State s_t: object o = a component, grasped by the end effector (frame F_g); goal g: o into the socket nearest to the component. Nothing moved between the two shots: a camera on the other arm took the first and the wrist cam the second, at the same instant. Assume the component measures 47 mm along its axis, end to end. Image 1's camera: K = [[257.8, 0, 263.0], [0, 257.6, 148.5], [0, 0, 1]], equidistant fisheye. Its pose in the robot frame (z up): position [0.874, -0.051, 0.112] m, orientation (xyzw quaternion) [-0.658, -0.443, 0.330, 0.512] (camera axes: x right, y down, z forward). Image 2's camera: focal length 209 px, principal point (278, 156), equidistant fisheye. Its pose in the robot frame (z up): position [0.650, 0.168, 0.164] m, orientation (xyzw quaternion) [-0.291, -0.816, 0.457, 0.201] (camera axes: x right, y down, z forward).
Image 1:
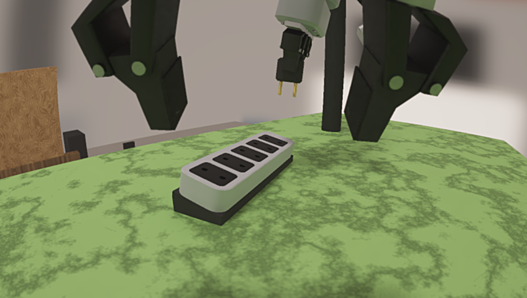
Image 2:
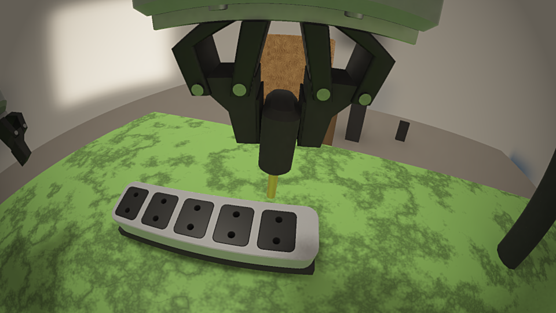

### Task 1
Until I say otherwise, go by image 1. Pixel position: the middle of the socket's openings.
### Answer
(273, 140)
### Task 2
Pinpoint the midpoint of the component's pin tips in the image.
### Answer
(286, 96)
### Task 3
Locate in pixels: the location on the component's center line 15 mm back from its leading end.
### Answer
(288, 84)
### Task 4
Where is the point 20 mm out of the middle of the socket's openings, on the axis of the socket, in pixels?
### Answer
(277, 126)
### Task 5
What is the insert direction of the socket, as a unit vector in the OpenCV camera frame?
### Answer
[-0.23, 0.91, 0.34]
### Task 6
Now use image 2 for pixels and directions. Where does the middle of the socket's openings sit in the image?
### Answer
(277, 229)
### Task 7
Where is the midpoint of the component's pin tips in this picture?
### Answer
(271, 183)
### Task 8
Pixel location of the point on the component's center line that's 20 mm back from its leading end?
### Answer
(275, 152)
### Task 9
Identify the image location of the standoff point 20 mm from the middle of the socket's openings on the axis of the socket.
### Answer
(278, 217)
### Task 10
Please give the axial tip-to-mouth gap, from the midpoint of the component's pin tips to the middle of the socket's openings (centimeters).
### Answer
6.22
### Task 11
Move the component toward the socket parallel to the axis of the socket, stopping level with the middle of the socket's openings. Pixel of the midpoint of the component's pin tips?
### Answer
(270, 233)
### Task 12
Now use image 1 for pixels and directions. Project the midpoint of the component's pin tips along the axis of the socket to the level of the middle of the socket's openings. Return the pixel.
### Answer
(274, 142)
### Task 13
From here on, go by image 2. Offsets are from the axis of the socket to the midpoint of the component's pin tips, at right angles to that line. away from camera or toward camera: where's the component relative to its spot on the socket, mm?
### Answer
toward camera, 3.7 mm
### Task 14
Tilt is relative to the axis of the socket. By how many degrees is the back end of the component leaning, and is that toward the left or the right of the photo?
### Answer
4°, toward the right.
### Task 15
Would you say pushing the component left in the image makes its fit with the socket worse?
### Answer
Yes
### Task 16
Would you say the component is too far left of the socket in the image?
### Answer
Yes
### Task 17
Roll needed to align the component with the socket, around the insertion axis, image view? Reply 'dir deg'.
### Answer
cw 3
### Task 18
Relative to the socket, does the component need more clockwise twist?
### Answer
Yes.
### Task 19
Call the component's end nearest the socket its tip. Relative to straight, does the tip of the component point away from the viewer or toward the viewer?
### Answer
toward
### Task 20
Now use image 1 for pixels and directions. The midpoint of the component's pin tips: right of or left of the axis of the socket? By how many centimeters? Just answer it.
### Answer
0.22 cm right
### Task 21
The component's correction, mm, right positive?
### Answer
-2.2 mm
